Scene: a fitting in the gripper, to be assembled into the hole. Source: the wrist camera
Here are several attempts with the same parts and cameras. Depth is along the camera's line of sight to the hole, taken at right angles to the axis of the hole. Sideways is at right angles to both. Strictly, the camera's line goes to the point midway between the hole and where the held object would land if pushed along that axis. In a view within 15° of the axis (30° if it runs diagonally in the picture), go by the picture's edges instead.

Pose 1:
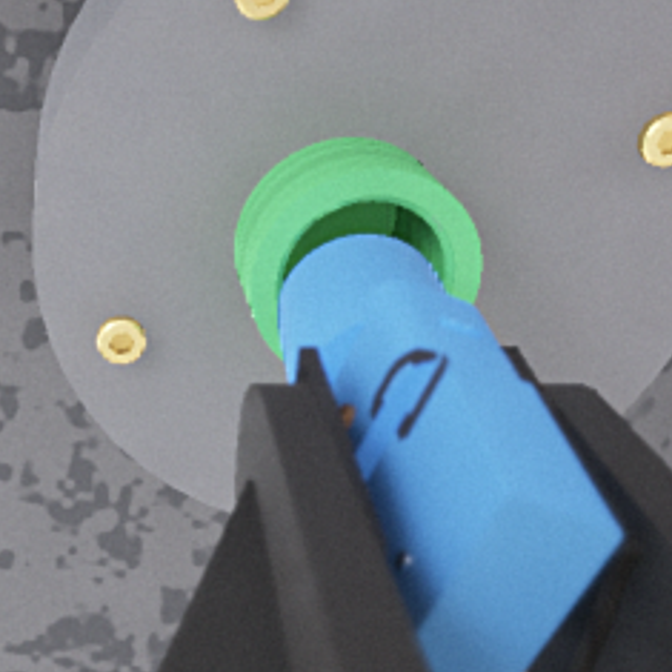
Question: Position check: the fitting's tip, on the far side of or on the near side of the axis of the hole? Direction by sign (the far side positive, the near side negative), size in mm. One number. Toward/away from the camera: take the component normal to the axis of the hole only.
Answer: 0.5

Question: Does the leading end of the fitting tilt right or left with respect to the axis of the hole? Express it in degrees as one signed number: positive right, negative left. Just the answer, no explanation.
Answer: 4

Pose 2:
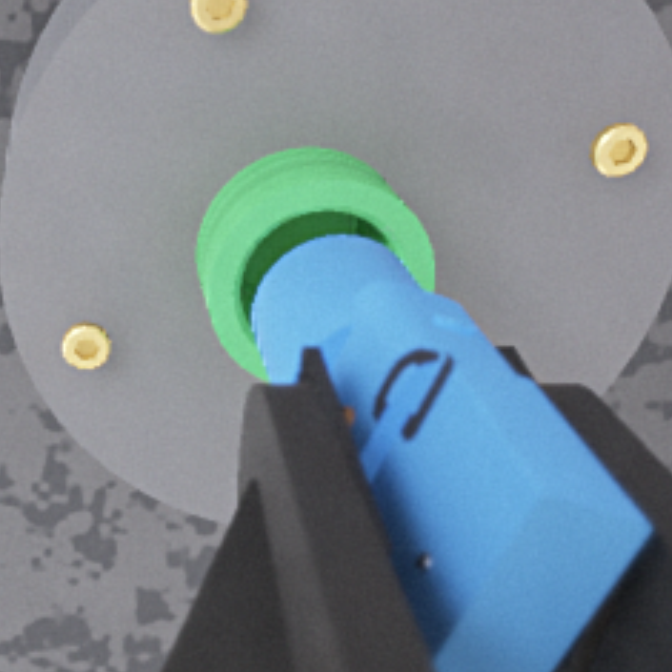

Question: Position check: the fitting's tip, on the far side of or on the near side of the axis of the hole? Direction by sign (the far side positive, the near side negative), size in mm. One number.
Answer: 0.0

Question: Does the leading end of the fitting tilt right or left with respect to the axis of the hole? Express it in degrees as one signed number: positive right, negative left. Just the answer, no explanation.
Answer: 0

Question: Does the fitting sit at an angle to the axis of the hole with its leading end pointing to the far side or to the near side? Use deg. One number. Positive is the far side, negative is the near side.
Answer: 0

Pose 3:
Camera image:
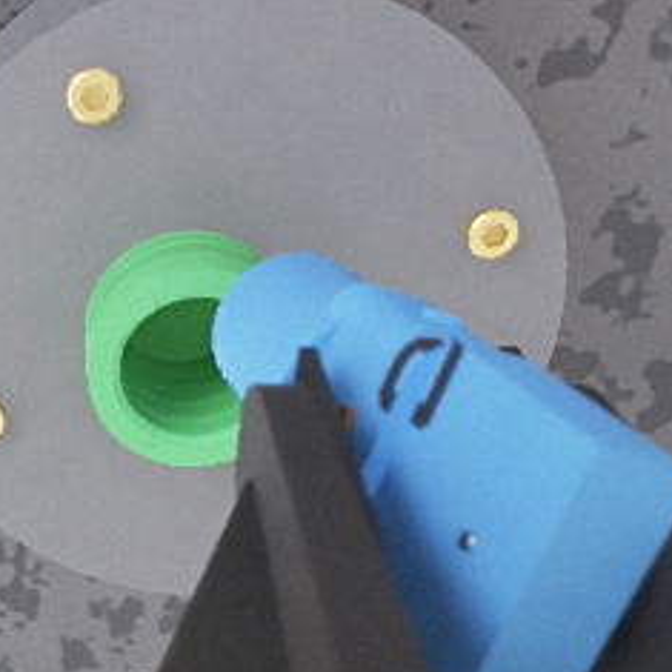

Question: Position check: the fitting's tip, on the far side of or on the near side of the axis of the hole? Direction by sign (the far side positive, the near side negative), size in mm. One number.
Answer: -3.5

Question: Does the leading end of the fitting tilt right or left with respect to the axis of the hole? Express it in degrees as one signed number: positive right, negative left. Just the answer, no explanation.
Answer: -10

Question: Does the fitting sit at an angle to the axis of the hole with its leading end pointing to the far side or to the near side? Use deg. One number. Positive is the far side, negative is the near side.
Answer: 1

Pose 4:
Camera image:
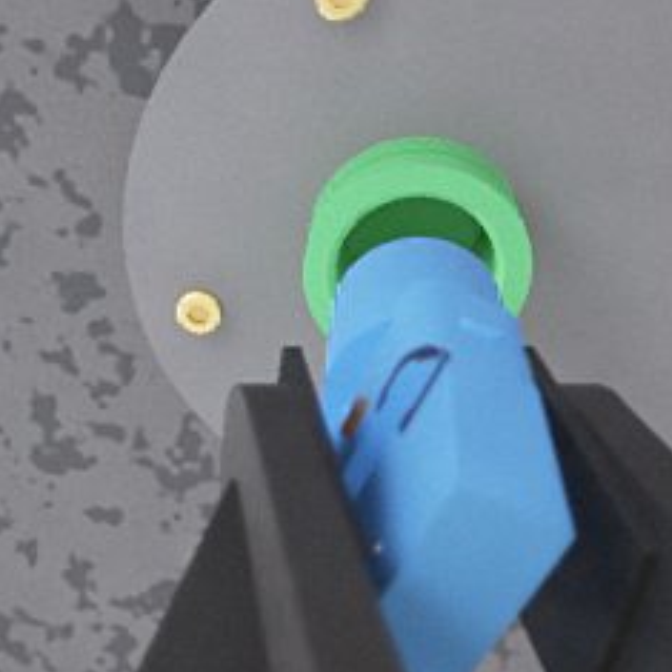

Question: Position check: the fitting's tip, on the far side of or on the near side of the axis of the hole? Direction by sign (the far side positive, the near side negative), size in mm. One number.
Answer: 0.1

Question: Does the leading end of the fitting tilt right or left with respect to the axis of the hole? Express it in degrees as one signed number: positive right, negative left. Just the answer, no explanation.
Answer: 0

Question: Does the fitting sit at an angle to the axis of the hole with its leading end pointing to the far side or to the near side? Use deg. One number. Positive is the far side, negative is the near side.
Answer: 0

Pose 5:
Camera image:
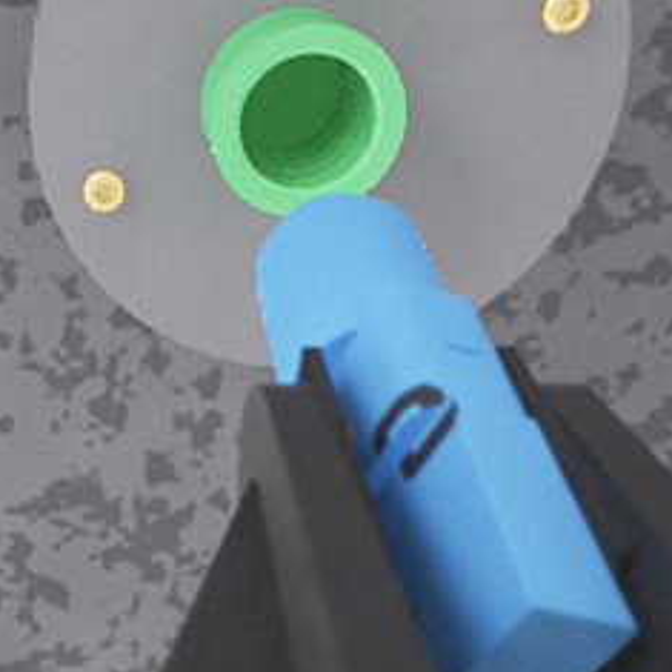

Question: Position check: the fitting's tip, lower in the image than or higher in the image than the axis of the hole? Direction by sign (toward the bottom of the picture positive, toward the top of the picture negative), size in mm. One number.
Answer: 4.4

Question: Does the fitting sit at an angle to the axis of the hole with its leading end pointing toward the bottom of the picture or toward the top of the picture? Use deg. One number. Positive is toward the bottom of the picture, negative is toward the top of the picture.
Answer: -13

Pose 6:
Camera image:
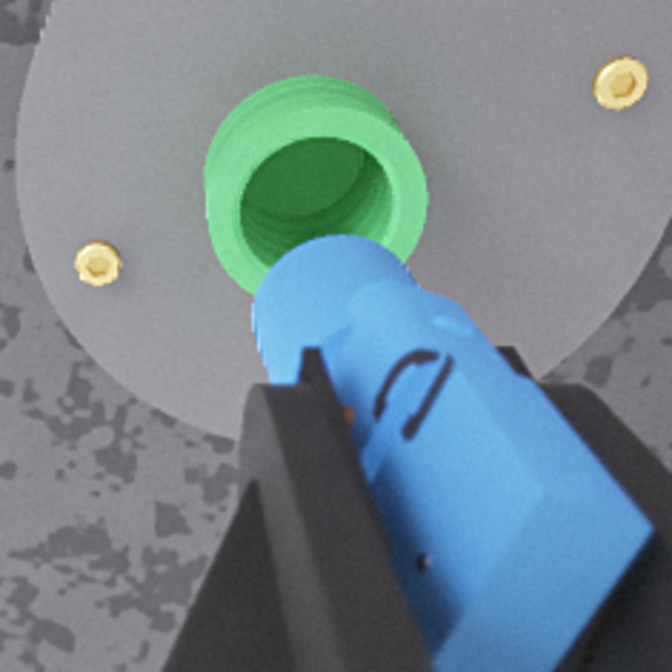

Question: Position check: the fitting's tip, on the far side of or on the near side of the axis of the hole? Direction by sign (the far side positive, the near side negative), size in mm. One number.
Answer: 4.1

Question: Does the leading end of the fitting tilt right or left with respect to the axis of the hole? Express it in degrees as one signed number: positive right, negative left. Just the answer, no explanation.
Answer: -5

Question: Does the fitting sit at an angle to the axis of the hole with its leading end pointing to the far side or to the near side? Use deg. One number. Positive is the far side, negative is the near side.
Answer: 2

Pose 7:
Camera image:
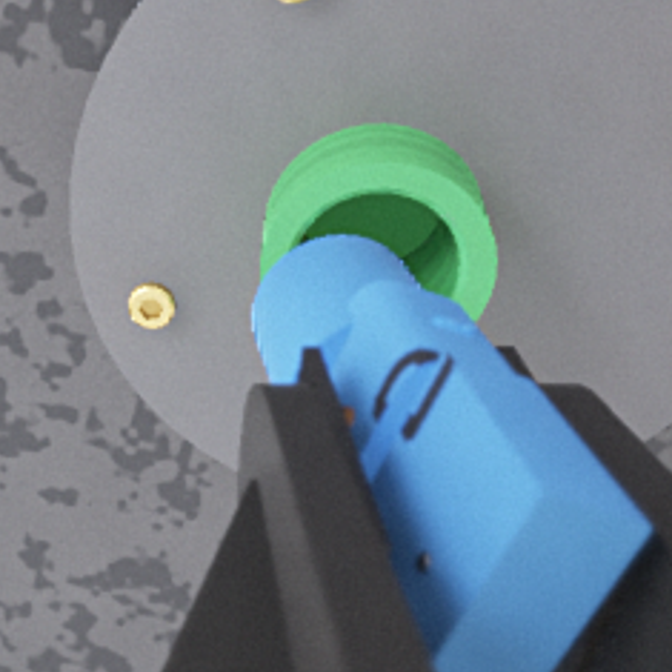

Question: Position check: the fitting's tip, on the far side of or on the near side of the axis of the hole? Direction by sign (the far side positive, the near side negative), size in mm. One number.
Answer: 1.3

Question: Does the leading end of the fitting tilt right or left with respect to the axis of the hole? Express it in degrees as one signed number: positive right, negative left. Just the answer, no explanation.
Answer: -12

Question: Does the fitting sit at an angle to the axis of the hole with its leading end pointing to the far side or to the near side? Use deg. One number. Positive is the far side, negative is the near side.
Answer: 2

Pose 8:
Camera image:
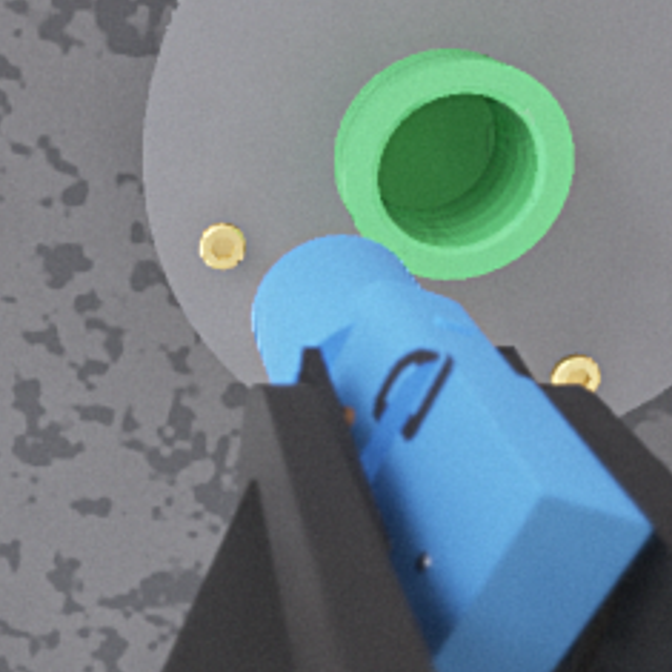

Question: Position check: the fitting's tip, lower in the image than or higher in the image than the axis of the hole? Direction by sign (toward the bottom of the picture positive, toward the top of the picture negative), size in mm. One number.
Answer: 10.4

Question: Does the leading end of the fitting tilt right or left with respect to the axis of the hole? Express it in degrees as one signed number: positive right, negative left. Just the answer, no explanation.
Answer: -6

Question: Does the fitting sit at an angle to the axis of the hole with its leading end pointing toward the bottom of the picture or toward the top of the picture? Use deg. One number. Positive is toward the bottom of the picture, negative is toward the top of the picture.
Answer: -5
